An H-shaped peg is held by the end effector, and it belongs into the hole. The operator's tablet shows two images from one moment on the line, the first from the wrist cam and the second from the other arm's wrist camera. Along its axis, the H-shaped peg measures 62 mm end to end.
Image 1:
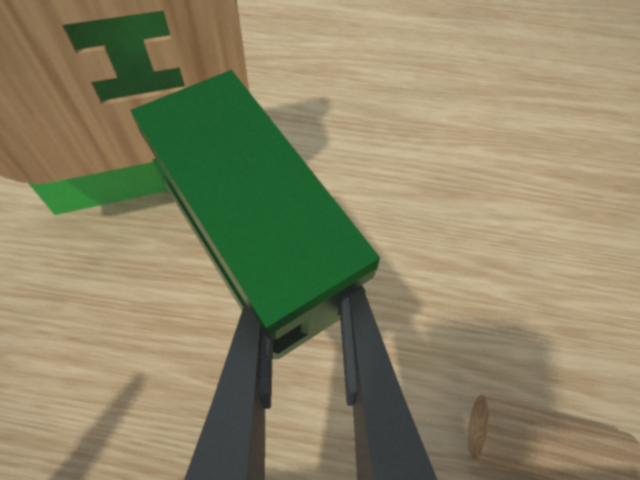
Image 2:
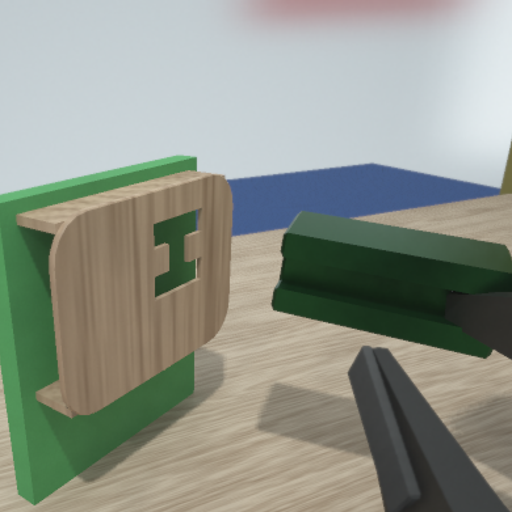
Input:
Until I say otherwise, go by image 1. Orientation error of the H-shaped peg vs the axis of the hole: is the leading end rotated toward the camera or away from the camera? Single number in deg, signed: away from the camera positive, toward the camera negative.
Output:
-3
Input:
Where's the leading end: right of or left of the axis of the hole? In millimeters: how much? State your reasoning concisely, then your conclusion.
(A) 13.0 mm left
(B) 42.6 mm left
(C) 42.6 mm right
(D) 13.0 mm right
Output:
Leading end at (191, 123), hole at (130, 60)
Gap along the axis ≈ 32.5 mm
Pushed straight in, it lands at (175, 50)
Its miss has a component of 46.3 px right
Scale that way ≈ 3.55 px/mm
Offset = 46.3 / 3.55 = 13.0 mm
So: D
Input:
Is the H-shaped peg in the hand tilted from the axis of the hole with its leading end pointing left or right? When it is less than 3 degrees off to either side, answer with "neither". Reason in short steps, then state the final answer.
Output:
Leading end at (191, 123)
50 mm back along its center line: (294, 272)
If it were straight, that would be at (227, 289)
The difference has a component of 70.8 px right
At about 4.71 px/mm, that's 70.8 / 4.71 = 15.0 mm
Its tail end leans asin(15.0 / 50) = 17° that way, so its leading end points left
So: Left
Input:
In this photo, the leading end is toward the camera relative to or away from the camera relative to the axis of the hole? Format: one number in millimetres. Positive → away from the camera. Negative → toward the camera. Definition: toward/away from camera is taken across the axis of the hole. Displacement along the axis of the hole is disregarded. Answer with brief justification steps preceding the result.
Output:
Image 1: leading end at (191, 123), hole at (130, 60)
Image 2: leading end at (284, 258), hole at (179, 253)
Let g be the gap along the axis, d the offset away from image 1's camera, and s the offset to the right in image 1
s ≈ 13.1 mm
In image 1 it looks 14.9 mm out along the axis: 0.56 g + 0.83 d - 0.06 s = 14.9
In image 2 it looks 33.5 mm out along the axis: 0.82 g + 0.14 d + 0.55 s = 33.5
Solving: g = 32.6 mm, d = -3.1 mm
So: -3.1
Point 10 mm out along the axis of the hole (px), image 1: (133, 82)
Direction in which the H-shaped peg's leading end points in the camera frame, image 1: [-0.56, -0.75, 0.35]
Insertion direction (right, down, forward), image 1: [-0.30, -0.81, 0.51]
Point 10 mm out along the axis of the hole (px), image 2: (203, 259)
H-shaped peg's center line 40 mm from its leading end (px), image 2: (417, 284)
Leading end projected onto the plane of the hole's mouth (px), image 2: (201, 241)
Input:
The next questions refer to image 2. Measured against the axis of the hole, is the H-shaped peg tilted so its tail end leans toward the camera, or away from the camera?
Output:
Away
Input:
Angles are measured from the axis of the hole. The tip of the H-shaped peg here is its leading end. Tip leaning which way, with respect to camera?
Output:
Toward the camera.
